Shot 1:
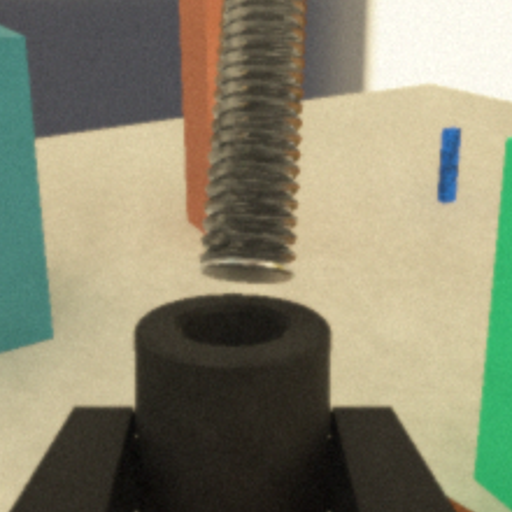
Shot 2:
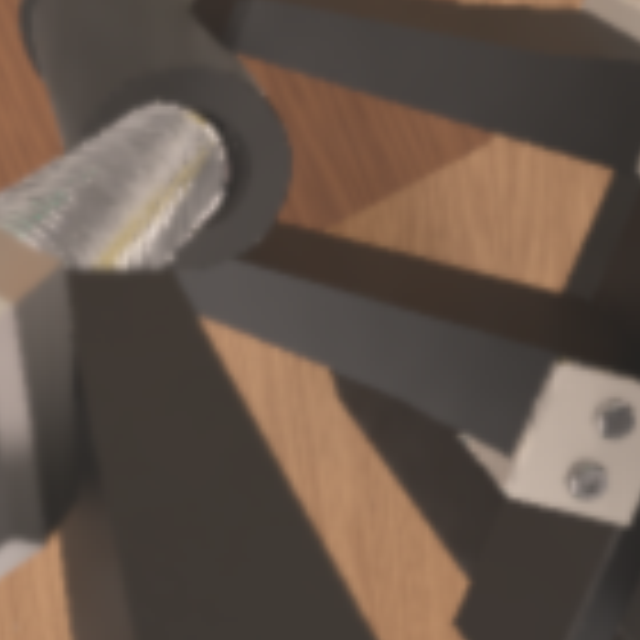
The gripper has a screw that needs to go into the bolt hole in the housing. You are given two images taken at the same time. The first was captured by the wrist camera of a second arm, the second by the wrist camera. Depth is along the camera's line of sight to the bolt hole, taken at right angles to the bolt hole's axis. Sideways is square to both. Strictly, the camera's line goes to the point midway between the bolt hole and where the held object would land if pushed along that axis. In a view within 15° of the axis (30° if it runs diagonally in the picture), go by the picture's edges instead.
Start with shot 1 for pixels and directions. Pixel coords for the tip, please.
(246, 275)
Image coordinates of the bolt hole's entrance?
(232, 323)
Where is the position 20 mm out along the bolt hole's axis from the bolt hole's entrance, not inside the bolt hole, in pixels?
(232, 150)
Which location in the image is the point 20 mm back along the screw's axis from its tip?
(256, 121)
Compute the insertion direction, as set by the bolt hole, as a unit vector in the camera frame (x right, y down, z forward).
[0.00, 1.00, 0.09]
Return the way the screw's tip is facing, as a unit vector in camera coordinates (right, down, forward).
[-0.07, 0.93, -0.35]
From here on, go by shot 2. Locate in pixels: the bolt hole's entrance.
(184, 170)
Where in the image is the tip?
(168, 164)
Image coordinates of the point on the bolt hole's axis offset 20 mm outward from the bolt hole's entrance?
(230, 267)
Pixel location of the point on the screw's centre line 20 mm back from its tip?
(117, 206)
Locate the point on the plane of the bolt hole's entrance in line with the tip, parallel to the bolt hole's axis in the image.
(159, 145)
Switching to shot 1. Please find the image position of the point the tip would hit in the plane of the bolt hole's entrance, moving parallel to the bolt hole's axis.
(246, 313)
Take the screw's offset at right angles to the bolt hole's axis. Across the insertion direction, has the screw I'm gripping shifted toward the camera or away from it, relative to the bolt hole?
It has shifted away from the camera.
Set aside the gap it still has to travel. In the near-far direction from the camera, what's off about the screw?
It's too far from the camera.
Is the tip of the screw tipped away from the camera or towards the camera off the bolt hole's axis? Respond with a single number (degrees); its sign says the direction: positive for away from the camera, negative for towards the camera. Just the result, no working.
-26
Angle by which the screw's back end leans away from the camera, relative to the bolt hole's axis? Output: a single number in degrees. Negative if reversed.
26
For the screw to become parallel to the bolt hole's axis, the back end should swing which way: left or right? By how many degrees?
4° left
